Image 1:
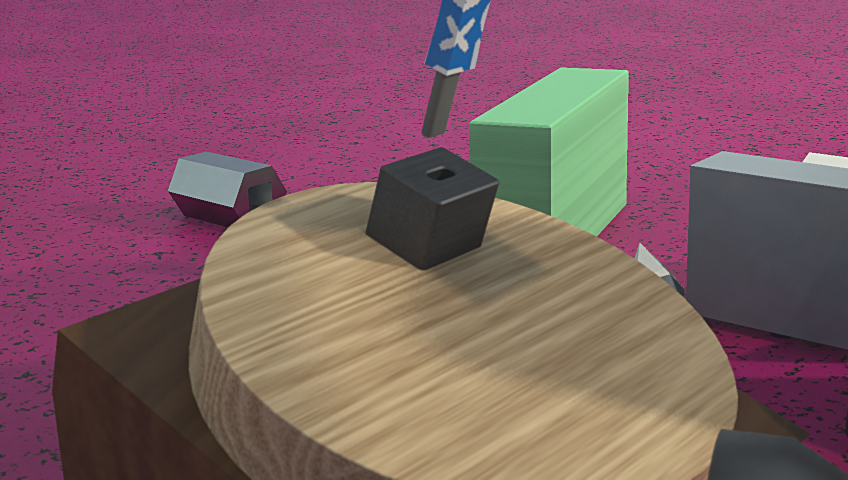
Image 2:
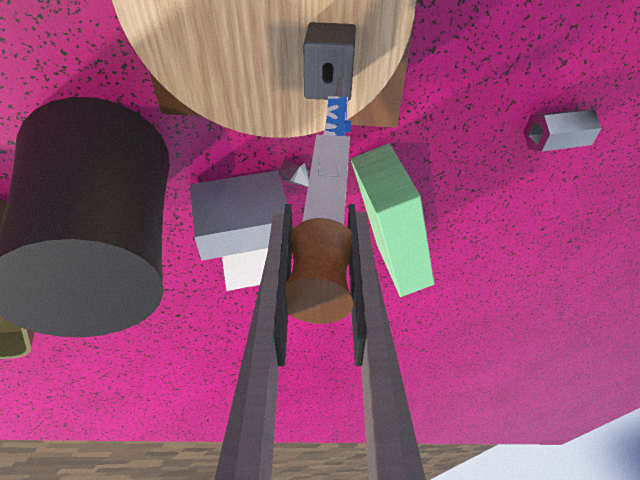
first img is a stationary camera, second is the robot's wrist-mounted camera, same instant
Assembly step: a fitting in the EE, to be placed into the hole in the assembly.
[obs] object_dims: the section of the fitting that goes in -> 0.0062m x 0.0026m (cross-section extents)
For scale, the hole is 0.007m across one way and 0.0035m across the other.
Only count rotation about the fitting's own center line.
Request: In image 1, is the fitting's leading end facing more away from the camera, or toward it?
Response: away
